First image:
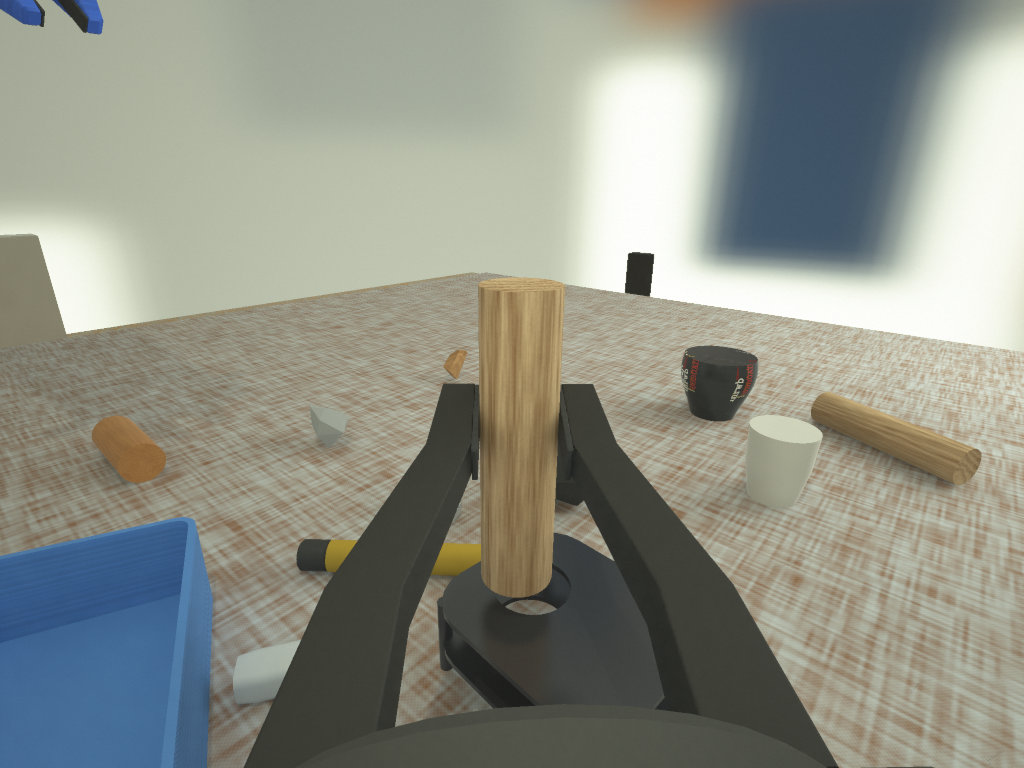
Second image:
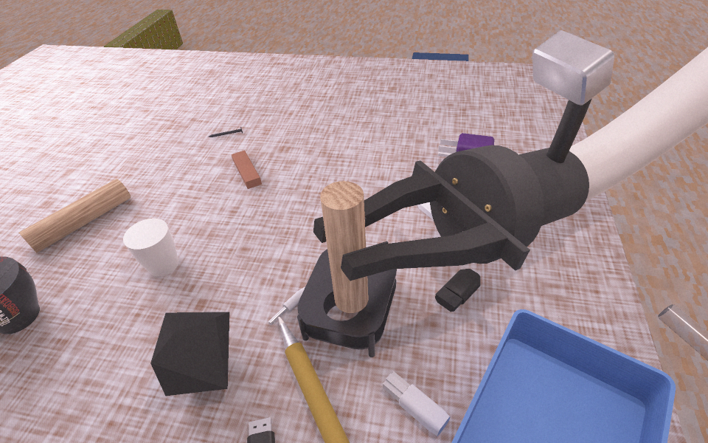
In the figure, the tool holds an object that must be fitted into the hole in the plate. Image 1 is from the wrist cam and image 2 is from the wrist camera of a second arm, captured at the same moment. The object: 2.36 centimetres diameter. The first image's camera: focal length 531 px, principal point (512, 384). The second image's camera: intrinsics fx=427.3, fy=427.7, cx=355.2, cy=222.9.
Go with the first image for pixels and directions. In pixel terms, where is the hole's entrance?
(531, 585)

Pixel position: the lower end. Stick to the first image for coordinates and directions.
(516, 572)

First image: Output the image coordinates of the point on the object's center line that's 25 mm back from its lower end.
(517, 508)

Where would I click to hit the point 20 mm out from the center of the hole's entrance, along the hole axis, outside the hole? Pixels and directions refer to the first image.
(533, 537)

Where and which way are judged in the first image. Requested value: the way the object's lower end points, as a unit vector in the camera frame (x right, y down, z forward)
[-0.01, 0.94, 0.35]

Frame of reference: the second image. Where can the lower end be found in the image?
(351, 298)

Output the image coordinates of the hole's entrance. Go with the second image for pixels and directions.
(342, 304)

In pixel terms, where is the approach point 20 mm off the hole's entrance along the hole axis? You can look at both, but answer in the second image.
(340, 287)

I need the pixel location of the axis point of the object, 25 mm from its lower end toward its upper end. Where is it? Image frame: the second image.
(349, 276)

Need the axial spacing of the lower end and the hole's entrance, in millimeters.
9.7

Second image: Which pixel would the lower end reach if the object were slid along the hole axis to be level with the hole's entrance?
(352, 306)

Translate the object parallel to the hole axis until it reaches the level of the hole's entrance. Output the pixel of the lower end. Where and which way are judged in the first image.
(515, 595)

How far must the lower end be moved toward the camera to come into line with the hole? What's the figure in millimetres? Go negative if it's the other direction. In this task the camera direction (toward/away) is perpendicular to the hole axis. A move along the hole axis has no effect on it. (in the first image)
-5.2

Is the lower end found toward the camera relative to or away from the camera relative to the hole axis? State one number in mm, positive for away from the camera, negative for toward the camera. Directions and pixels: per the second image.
-3.1

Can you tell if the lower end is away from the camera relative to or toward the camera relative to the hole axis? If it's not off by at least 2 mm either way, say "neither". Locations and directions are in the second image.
toward
